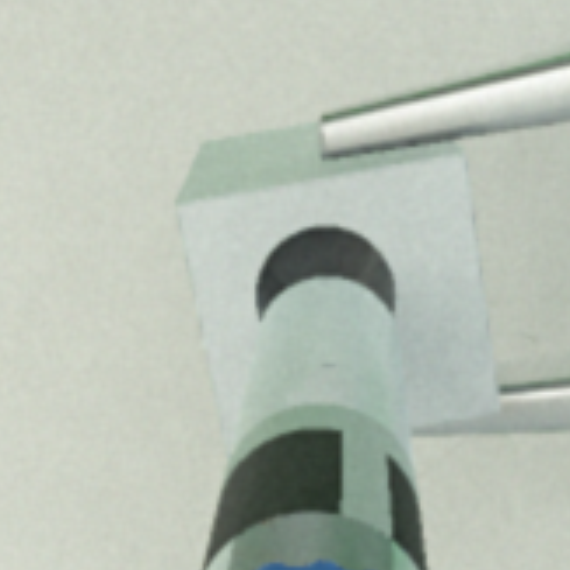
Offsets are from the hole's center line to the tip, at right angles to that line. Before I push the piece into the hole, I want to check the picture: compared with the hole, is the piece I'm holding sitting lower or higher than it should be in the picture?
lower

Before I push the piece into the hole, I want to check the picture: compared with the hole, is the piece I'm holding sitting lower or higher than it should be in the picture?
lower

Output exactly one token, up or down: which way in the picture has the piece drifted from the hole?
down

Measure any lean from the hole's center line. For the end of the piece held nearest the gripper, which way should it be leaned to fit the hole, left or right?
right
